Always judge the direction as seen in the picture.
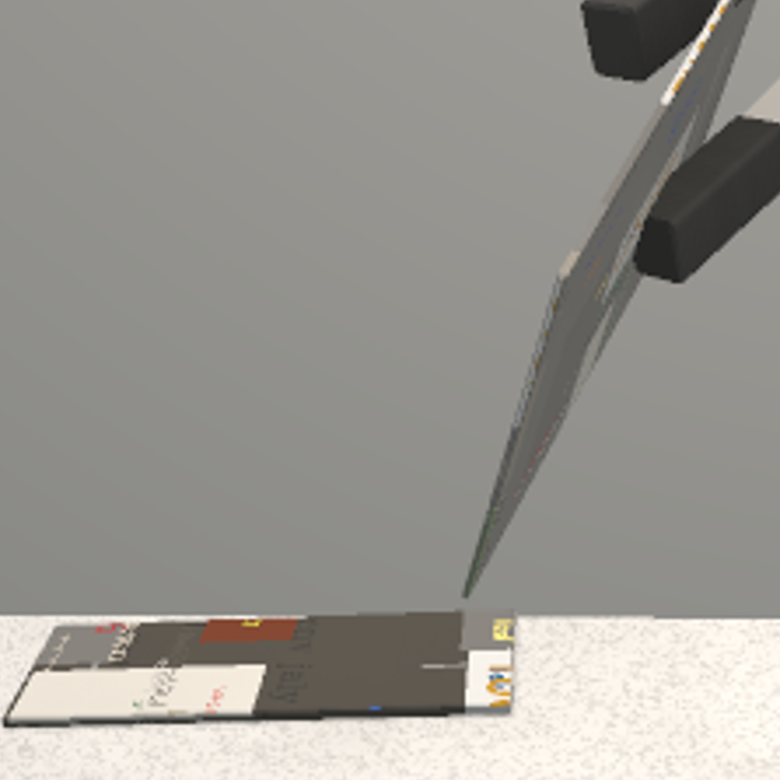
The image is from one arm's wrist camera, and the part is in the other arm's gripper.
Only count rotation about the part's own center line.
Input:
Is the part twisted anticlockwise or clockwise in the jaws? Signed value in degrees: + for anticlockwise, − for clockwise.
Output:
-26.0
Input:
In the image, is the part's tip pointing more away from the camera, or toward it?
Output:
toward
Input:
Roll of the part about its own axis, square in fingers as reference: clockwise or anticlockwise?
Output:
clockwise
